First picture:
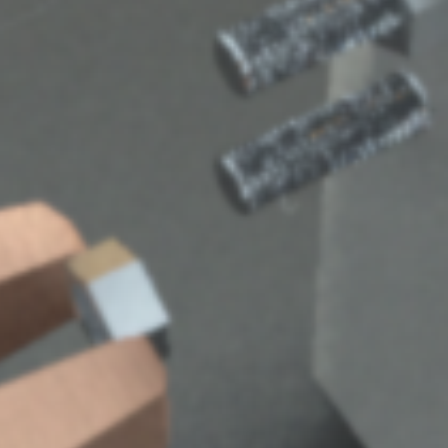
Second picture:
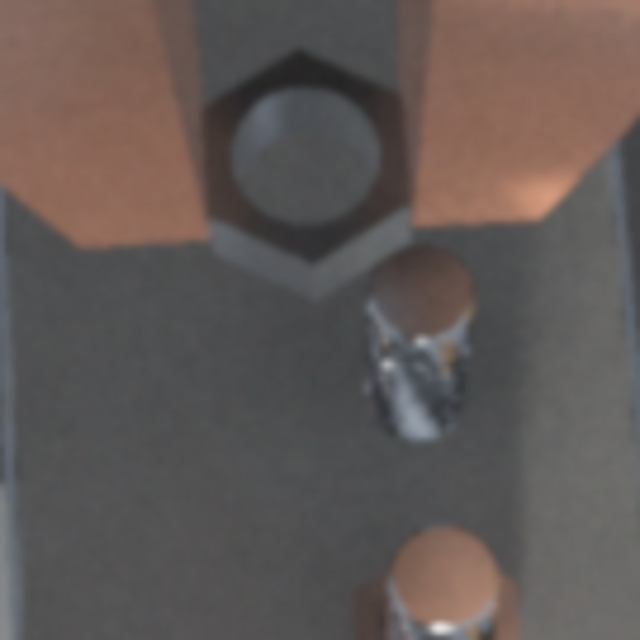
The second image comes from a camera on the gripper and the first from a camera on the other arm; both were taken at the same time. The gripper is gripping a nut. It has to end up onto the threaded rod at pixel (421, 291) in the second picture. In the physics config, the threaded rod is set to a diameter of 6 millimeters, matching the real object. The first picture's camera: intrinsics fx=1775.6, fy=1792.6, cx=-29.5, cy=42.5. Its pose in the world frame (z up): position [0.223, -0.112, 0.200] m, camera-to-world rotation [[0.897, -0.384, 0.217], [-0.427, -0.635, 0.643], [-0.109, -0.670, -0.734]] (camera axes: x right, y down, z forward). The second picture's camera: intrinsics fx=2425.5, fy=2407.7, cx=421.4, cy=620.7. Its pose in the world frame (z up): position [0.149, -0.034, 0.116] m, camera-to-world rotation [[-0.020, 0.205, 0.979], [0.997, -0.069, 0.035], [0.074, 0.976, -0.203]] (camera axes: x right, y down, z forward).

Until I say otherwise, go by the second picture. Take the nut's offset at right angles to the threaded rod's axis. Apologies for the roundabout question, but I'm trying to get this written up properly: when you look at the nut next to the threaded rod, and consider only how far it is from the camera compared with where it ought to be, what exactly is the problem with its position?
It's too far from the camera
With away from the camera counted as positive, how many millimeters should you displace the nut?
-0.7 mm
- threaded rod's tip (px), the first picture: [229, 185]
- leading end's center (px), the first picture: [144, 295]
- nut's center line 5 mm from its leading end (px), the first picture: [93, 320]
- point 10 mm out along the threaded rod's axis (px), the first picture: [131, 232]
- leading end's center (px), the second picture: [308, 196]
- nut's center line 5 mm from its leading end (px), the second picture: [305, 156]
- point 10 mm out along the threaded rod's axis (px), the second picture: [425, 224]
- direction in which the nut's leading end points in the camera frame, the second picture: [-0.02, 0.21, 0.98]
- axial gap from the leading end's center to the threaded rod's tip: 11.9 mm
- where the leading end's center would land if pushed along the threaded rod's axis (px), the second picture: [314, 279]
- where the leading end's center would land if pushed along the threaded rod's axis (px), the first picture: [263, 238]
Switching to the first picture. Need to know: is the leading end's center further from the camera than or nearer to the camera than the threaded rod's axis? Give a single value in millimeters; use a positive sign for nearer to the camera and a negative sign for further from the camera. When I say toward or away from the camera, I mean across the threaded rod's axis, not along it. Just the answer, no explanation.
2.2
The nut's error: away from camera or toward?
Toward the camera.
